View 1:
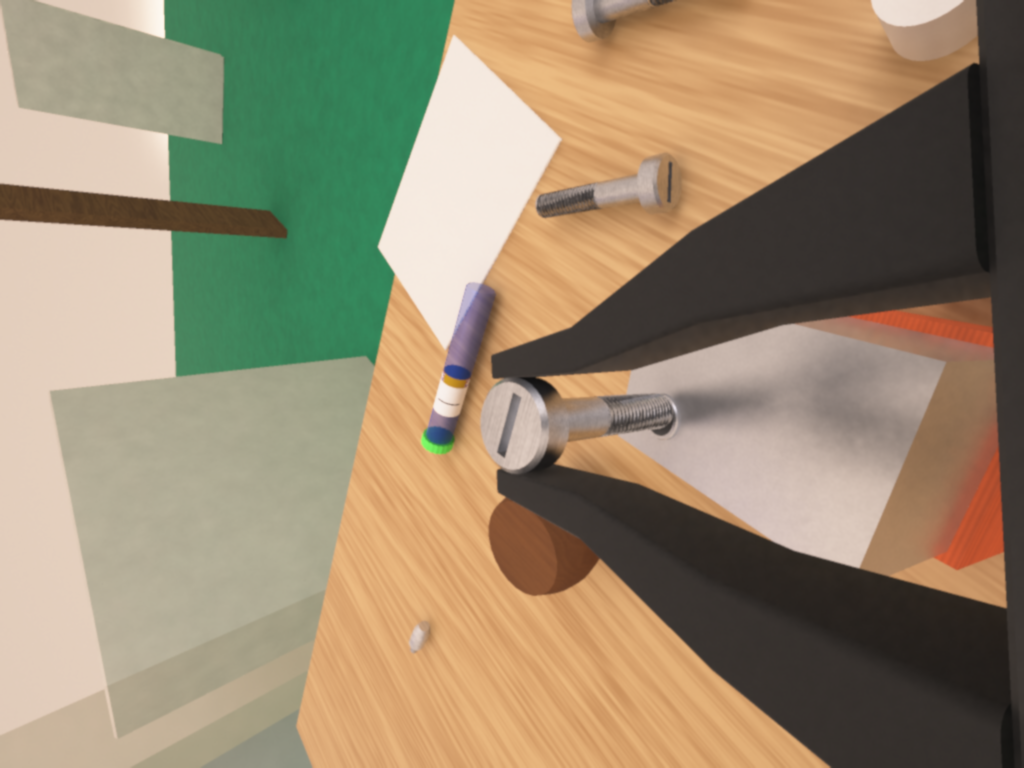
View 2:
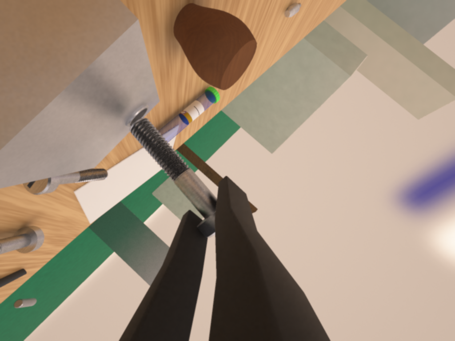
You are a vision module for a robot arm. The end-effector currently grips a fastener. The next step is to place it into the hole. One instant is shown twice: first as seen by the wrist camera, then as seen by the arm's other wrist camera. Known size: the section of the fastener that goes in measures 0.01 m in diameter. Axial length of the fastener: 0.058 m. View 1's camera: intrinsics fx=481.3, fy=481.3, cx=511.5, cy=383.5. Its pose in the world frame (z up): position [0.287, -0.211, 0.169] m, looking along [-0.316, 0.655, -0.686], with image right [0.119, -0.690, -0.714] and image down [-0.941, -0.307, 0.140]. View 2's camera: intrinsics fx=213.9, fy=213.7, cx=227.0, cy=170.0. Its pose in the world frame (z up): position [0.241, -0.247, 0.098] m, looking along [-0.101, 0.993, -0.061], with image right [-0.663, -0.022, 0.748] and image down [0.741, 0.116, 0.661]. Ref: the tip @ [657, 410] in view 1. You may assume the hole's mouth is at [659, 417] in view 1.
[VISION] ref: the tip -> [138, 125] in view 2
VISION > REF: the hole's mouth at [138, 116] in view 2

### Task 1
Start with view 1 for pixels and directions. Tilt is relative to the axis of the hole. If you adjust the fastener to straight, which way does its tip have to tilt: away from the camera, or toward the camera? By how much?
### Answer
Toward the camera, 17 degrees
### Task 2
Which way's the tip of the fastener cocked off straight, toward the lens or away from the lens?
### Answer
Away
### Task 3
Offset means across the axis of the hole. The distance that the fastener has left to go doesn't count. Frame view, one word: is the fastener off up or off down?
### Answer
up
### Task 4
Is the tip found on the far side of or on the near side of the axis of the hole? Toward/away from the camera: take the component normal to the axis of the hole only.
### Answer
Near side
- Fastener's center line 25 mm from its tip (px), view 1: [605, 415]
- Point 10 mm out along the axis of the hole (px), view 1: [632, 419]
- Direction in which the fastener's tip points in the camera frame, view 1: [0.71, -0.01, 0.70]
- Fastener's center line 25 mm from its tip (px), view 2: [175, 167]
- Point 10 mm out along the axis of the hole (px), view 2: [156, 132]
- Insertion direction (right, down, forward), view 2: [-0.71, -0.67, -0.24]
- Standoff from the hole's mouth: 2.6 mm
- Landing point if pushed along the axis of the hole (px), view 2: [134, 120]
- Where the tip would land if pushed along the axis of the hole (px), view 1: [664, 410]
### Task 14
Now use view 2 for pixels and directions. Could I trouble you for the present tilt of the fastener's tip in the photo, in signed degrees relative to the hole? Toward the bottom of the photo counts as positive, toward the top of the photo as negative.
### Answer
-7°
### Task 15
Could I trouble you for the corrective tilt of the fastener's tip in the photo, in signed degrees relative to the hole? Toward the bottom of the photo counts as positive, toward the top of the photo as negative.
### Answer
+7°
